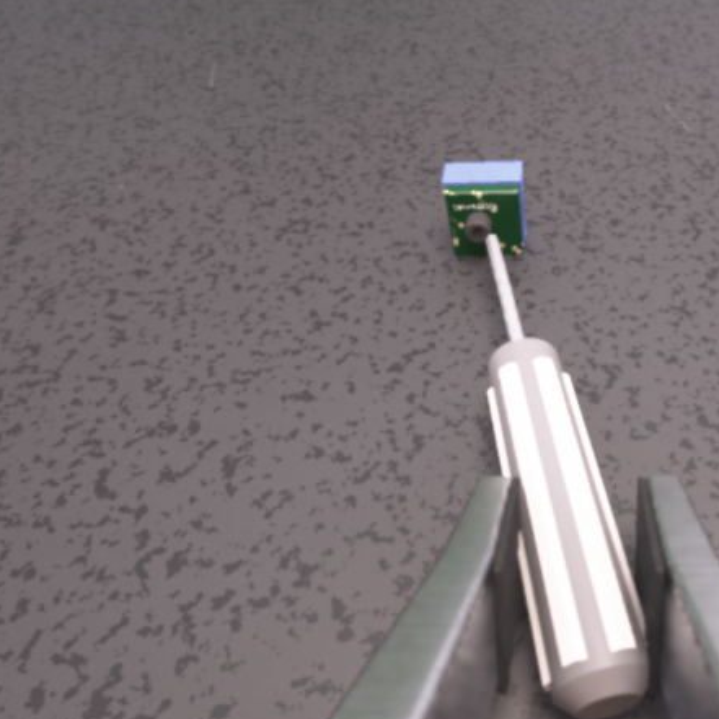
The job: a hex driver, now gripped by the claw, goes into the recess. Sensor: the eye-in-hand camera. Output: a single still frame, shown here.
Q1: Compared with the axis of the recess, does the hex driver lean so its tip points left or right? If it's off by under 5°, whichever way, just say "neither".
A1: left
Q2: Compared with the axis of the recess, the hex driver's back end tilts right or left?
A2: right
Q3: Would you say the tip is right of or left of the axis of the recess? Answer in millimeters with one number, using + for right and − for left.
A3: 3.9
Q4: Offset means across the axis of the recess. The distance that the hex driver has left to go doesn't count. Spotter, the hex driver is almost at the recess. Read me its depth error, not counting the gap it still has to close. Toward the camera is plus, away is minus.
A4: +2.3 mm
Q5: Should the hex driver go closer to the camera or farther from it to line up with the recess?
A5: Farther
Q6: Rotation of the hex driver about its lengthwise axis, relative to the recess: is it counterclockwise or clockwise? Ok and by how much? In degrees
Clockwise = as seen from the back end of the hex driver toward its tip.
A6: Can't tell exactly from this view: probably between 13° clockwise and 24° counterclockwise. A closer look or another angle would help.
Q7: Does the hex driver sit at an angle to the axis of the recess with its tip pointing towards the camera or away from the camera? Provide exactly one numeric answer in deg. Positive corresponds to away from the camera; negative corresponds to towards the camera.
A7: 2
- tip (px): [491, 238]
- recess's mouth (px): [478, 233]
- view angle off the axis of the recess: 35°
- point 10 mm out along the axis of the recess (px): [476, 254]
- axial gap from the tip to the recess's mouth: 5.3 mm
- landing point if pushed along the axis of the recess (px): [492, 228]
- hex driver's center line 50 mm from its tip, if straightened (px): [482, 367]
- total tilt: 10°
